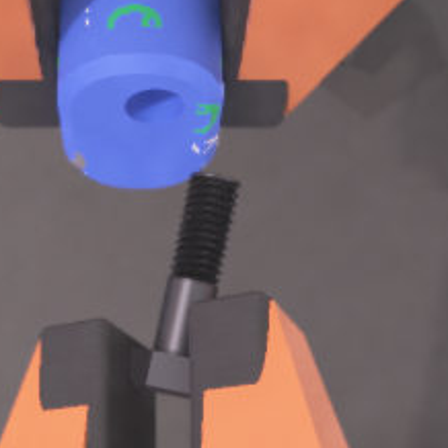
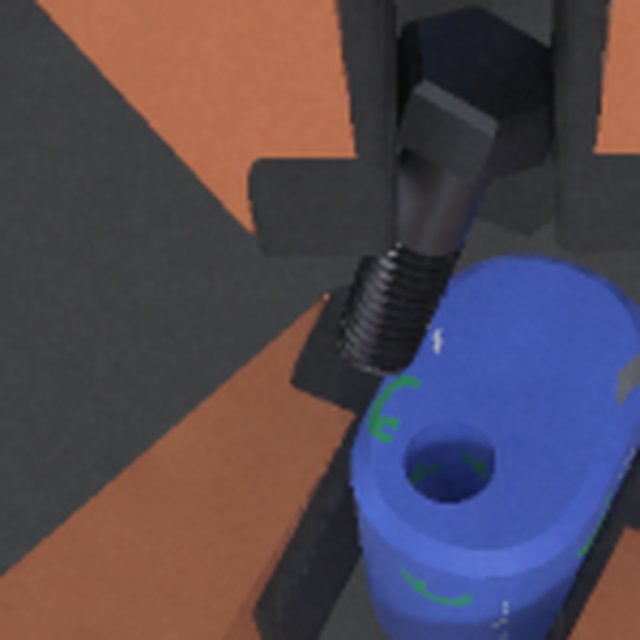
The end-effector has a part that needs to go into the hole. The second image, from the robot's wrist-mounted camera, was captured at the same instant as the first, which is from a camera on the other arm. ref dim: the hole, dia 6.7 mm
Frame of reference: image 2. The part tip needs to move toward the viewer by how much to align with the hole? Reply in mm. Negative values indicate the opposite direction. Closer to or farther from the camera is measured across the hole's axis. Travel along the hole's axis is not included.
+5.5
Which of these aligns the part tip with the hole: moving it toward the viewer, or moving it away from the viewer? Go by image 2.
toward
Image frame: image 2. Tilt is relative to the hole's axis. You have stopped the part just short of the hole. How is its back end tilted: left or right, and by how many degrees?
Right, 19°
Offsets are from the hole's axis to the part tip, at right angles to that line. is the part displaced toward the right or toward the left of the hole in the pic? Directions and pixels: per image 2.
toward the left
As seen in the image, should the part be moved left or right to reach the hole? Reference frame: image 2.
Right
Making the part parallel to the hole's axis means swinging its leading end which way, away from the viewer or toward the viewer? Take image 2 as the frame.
away
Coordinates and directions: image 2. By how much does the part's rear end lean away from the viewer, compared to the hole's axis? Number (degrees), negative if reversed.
+10
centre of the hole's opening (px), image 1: [155, 107]
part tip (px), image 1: [215, 178]
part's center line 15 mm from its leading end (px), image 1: [187, 311]
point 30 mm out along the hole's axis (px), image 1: [156, 366]
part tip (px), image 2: [375, 344]
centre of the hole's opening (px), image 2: [449, 461]
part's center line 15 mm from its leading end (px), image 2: [439, 183]
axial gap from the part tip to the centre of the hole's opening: 7.3 mm
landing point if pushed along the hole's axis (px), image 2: [381, 398]
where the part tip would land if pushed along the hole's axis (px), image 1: [214, 120]
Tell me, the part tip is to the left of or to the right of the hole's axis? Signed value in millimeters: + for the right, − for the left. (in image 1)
+6.6
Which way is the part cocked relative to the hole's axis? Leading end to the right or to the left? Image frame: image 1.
right
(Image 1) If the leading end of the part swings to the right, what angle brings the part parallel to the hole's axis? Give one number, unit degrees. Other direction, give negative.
-13
